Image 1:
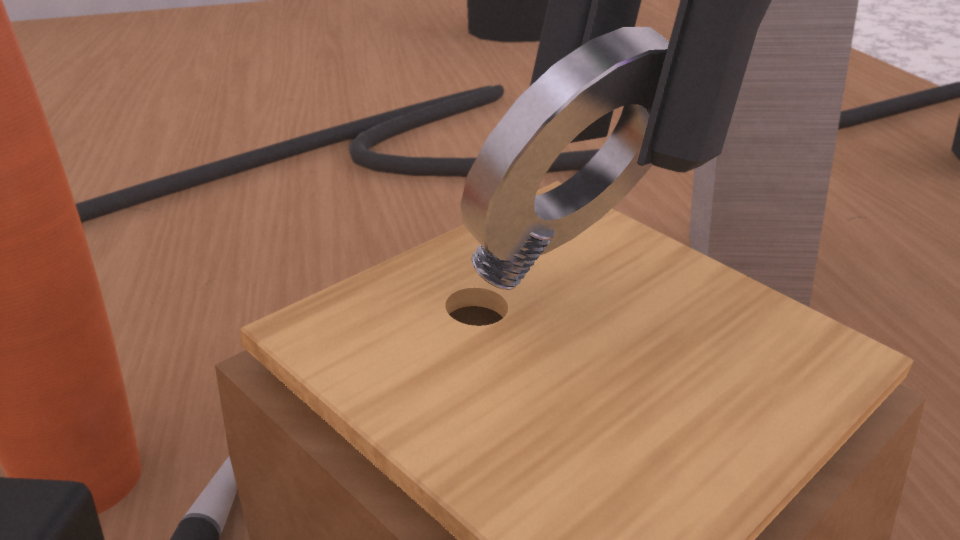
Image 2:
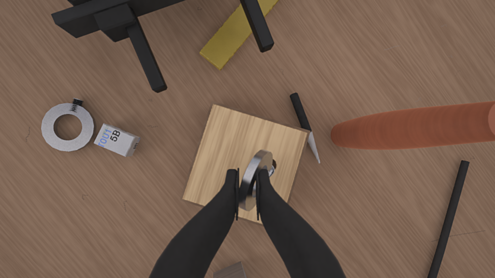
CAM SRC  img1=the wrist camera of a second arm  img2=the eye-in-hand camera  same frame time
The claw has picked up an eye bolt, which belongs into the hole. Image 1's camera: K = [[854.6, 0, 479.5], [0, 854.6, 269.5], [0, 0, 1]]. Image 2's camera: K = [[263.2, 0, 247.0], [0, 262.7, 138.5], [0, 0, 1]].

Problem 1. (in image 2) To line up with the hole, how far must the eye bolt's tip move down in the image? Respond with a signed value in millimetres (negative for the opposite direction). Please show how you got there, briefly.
Tip at [269, 169], hole at [269, 165]
Gap along the axis ≈ 4.7 mm
Pushed straight in, it lands at [268, 169]
Its miss has a component of 4.3 px down in the image
Scale that way ≈ 1.52 px/mm
Offset = 4.3 / 1.52 = 2.8 mm
So: -2.8
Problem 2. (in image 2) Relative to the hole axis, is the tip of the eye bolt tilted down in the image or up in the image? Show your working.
Tip at [269, 169]
30 mm back along its center line: [250, 184]
If it were straight, that would be at [273, 172]
The difference has a component of 12.8 px down in the image
At about 1.89 px/mm, that's 12.8 / 1.89 = 6.8 mm
Its tail end leans asin(6.8 / 30) = 13° that way, so its tip points up in the image
So: Up
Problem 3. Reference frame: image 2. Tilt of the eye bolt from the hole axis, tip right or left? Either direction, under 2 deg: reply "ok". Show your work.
Tip at [269, 169]
30 mm back along its center line: [250, 184]
If it were straight, that would be at [273, 172]
The difference has a component of 22.7 px left
At about 1.87 px/mm, that's 22.7 / 1.87 = 12.1 mm
Its tail end leans asin(12.1 / 30) = 24° that way, so its tip points right
So: Right
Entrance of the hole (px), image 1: [476, 306]
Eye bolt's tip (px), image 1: [493, 271]
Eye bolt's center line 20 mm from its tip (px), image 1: [572, 164]
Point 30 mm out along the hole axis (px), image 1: [489, 114]
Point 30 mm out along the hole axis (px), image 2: [274, 166]
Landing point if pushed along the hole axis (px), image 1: [491, 298]
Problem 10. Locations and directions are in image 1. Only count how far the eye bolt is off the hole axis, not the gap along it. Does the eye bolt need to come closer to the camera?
Yes.
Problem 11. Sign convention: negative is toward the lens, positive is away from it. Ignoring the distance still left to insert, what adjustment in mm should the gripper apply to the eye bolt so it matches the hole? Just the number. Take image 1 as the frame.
-2.1
